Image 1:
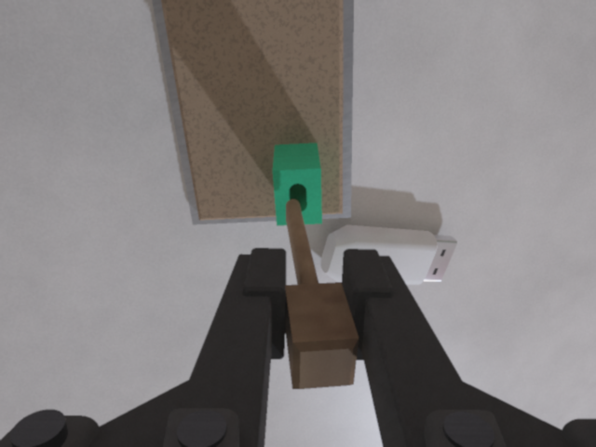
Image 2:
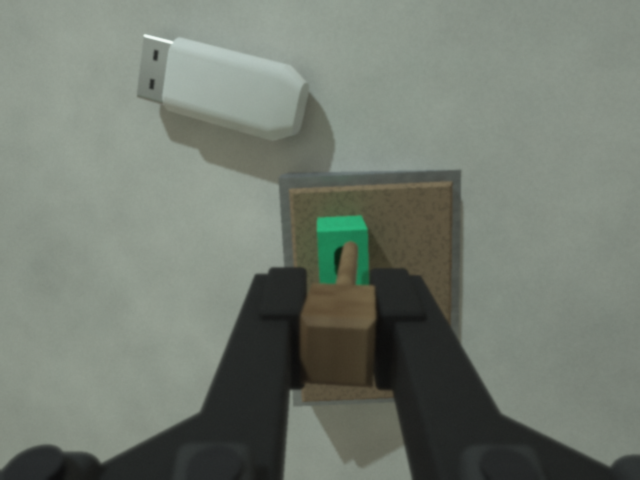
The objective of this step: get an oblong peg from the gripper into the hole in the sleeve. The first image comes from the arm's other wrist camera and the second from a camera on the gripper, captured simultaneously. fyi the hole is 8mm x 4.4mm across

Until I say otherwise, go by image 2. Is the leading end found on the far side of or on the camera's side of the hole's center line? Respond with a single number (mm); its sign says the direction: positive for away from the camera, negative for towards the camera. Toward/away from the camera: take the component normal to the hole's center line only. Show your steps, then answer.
Image 2: leading end at x=350, y=256, hole at x=343, y=262
Image 1: leading end at x=292, y=212, hole at x=298, y=198
Let g be the gap along the axis, d the offset away from image 2's camera, and s the offset to the right in image 2
s ≈ 1.8 mm
In image 2 it looks -1.1 mm out along the axis: 0.27 g + 0.96 d - 0.03 s = -1.1
In image 1 it looks 3.4 mm out along the axis: 0.45 g - 0.88 d + 0.15 s = 3.4
Solving: g = 3.1 mm, d = -2.0 mm
Final answer: -2.0

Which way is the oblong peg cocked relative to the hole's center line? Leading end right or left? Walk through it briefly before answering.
Leading end at x=350, y=256
50 mm back along its center line: x=336, y=352
If it were straight, that would be at x=372, y=352
The difference has a component of 35.0 px left
At about 7.52 px/mm, that's 35.0 / 7.52 = 4.7 mm
Its rear end leans asin(4.7 / 50) = 5° that way, so its leading end points right
Final answer: Right

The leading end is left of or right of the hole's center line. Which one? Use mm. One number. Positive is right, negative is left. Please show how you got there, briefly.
Leading end at x=350, y=256, hole at x=343, y=262
Gap along the axis ≈ 3.1 mm
Pushed straight in, it lands at x=349, y=253
Its miss has a component of 7.8 px right
Scale that way ≈ 4.25 px/mm
Offset = 7.8 / 4.25 = 1.8 mm
Final answer: 1.8

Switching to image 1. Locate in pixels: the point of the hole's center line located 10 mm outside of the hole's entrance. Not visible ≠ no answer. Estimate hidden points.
x=298, y=217

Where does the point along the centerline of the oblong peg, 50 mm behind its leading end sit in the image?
x=324, y=365

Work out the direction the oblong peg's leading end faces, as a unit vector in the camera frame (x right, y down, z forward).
[-0.11, -0.49, 0.86]

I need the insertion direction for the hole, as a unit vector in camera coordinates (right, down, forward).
[-0.01, -0.49, 0.87]

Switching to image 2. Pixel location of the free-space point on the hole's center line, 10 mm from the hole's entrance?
x=345, y=274

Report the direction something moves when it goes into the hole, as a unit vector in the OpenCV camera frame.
[0.00, -0.22, 0.97]

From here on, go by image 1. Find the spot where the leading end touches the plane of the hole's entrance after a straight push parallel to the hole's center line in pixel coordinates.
x=292, y=206

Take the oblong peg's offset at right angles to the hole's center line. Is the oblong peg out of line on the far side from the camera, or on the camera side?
On the far side from the camera, 2.3 mm.

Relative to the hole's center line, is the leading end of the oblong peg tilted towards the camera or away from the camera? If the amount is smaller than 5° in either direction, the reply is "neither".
neither
